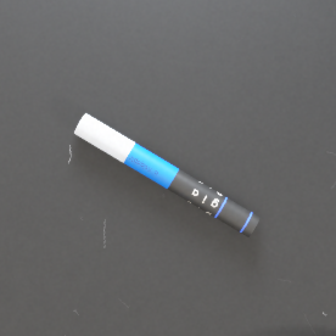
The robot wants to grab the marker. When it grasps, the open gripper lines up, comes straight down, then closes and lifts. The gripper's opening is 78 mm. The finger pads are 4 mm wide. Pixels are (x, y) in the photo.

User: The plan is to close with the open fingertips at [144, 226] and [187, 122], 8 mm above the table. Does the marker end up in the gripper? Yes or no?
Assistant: Yes
